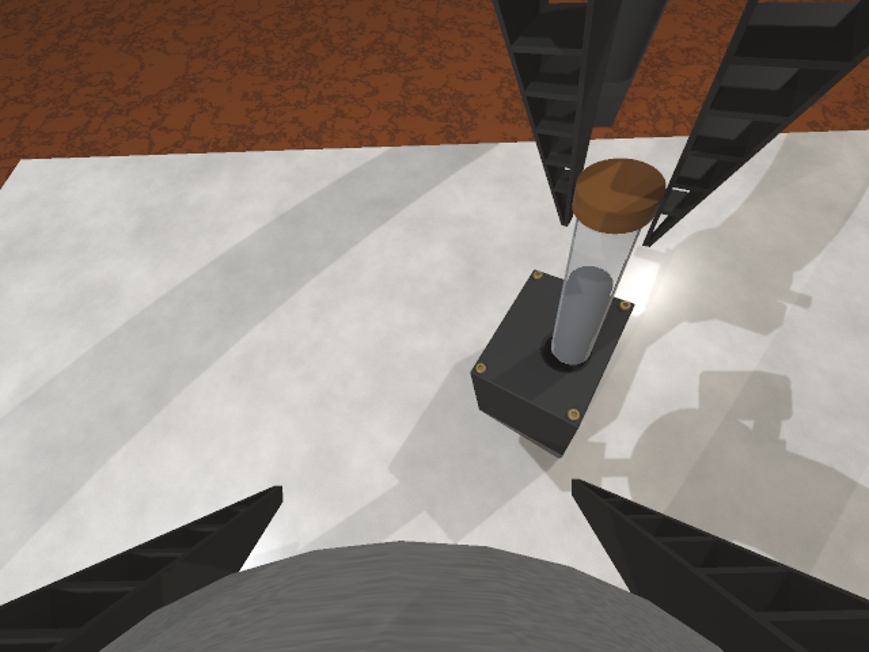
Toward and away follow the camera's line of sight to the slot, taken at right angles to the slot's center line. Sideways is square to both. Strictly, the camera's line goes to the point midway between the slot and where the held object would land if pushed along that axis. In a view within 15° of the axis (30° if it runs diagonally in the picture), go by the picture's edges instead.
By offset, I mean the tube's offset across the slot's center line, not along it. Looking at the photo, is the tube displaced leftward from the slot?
No
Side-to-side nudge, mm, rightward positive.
-3 mm
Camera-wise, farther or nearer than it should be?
Farther
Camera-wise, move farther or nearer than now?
Nearer
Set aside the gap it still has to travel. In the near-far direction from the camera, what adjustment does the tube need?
Move it nearer the camera.
